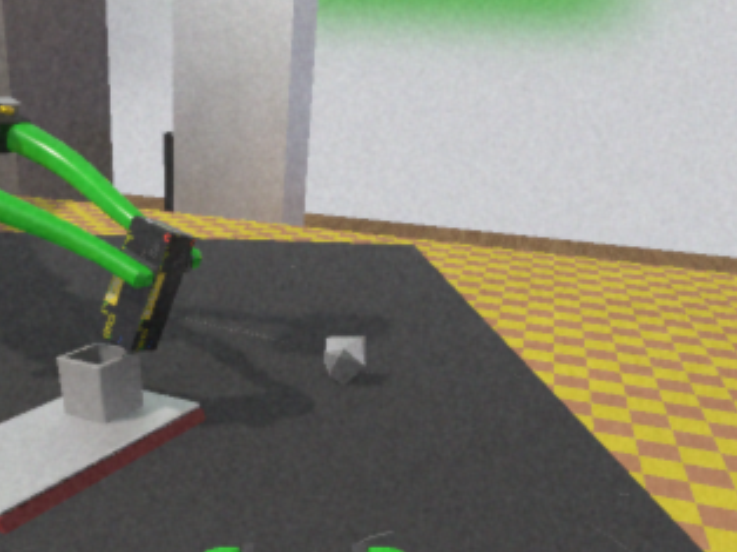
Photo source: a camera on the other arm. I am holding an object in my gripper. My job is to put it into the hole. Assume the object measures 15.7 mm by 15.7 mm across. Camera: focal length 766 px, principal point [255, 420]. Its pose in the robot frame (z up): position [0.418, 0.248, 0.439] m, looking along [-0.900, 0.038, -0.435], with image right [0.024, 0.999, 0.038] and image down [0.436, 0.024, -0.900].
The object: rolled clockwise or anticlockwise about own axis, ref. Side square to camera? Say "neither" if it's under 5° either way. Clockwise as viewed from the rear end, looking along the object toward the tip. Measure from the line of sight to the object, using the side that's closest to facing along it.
clockwise
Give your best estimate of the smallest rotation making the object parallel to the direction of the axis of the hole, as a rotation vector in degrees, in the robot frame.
[23, 5, 1]
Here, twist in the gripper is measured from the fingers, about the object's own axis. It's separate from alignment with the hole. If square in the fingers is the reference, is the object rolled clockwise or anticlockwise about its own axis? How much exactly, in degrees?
2° clockwise
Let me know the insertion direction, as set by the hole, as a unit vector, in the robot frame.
[0.04, 0.06, -1.00]
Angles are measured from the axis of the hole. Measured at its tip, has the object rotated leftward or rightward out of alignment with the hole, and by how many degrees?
Leftward, 24°
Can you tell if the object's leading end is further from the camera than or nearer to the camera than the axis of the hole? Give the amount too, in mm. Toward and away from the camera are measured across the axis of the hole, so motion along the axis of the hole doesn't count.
Can't tell exactly from this view: somewhere between 6 mm nearer and 6 mm further. I'd look again from closer, or from another side.
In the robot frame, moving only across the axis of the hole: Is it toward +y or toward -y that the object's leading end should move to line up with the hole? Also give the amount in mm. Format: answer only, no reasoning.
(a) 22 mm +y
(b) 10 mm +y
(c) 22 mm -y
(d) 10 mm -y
d
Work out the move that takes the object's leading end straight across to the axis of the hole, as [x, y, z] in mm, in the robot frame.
[-1.1, -9.9, -0.7]
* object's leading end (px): [125, 342]
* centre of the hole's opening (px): [98, 353]
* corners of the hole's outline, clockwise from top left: [63, 357], [97, 343], [132, 350], [98, 364]
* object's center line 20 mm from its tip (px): [144, 287]
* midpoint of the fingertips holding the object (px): [173, 271]
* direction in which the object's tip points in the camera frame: [-0.37, 0.89, 0.29]
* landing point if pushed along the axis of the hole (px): [126, 354]
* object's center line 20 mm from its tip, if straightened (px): [119, 284]
